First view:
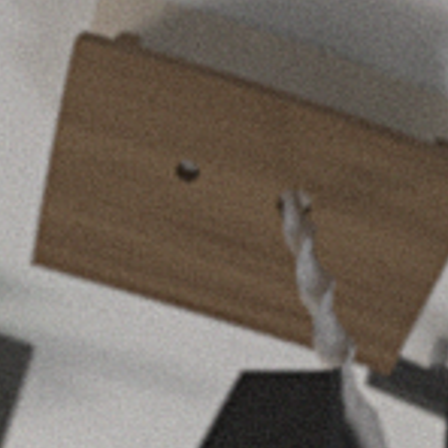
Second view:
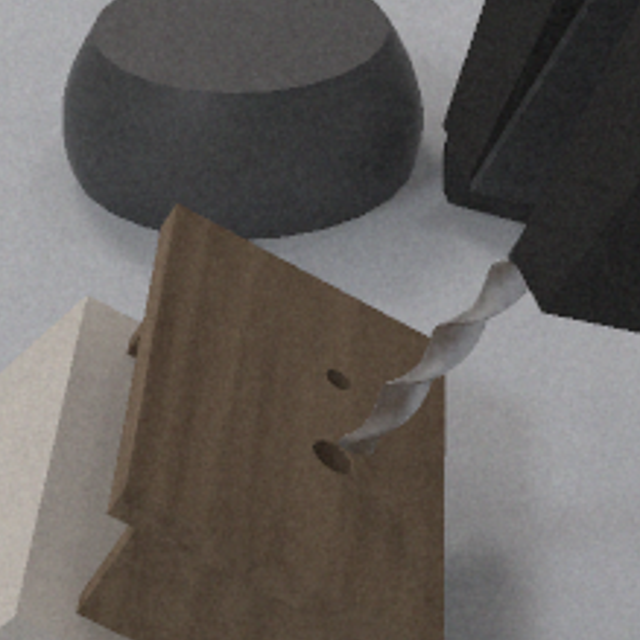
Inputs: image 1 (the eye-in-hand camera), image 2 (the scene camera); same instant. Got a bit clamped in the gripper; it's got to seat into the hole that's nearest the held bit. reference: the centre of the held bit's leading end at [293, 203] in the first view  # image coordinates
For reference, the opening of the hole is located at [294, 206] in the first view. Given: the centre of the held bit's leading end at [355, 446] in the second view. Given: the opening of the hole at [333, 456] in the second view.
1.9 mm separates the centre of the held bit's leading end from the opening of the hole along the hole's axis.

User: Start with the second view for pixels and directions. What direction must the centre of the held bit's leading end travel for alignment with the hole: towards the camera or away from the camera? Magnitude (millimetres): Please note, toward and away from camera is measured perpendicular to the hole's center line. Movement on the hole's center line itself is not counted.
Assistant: towards, 1 mm
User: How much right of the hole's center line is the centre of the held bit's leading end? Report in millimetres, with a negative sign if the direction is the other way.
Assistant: 1
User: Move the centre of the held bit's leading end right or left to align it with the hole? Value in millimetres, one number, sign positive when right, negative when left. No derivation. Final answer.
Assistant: -1
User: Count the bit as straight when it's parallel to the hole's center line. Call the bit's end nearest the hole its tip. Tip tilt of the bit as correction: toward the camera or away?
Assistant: As correction, the tip should be tilted 15° toward the camera.
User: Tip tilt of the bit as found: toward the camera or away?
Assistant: As found, the tip is tilted 15° away from the camera.
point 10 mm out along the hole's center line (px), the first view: [286, 246]
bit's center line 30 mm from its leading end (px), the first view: [343, 373]
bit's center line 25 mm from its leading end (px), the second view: [489, 300]
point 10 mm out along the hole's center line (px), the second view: [387, 383]
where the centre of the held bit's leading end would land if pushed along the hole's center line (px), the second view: [345, 460]
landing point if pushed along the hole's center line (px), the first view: [294, 196]
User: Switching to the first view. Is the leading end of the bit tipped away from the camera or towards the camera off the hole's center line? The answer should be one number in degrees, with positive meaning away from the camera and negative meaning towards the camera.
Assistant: -2
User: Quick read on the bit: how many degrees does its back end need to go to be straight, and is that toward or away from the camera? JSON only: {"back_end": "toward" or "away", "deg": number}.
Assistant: {"back_end": "toward", "deg": 2}
